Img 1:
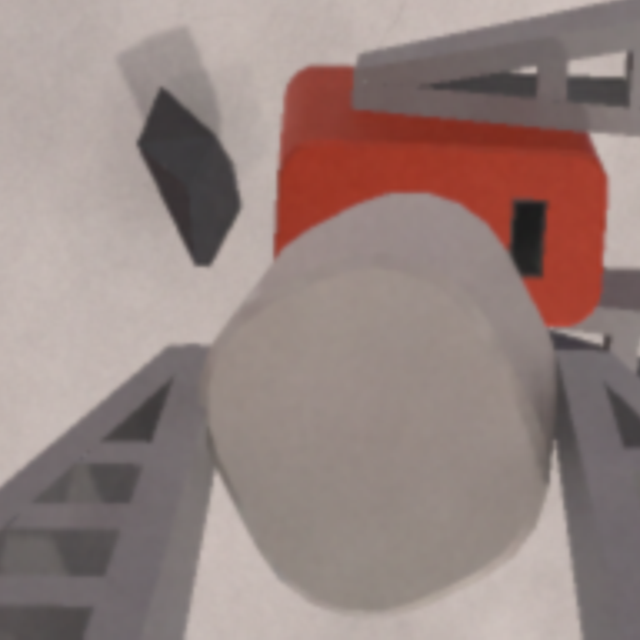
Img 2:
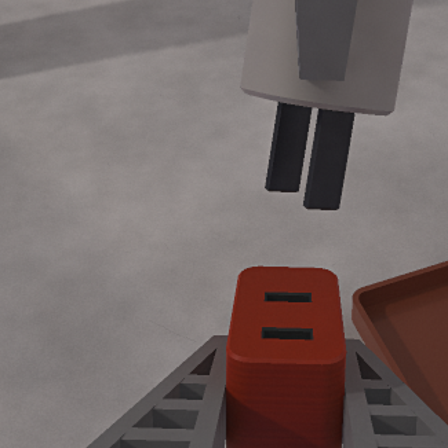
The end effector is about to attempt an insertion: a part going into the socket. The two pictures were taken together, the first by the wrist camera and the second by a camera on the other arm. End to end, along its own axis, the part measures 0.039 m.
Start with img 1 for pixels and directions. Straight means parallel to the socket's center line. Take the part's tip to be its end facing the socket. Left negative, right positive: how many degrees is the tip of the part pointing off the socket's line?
8°
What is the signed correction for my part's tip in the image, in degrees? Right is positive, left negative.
-8°
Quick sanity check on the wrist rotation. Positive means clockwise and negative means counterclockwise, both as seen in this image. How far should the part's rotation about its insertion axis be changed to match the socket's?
31°
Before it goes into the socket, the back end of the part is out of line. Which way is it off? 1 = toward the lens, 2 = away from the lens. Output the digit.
1
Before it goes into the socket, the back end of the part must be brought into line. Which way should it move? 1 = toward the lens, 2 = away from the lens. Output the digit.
2
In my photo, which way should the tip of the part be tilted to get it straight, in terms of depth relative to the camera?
Toward the camera
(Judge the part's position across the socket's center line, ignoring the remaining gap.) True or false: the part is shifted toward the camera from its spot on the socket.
True
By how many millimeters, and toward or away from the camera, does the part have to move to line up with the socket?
2.7 mm away from the camera.
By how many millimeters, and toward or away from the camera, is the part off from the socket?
2.7 mm toward the camera.
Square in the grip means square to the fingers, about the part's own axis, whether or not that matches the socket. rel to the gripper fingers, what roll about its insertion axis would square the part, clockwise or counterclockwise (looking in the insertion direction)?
clockwise
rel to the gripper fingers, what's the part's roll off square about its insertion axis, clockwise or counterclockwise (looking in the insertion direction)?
counterclockwise
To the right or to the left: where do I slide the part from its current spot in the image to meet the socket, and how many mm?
To the right, 4.4 mm
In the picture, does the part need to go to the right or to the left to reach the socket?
It needs to go to the right.
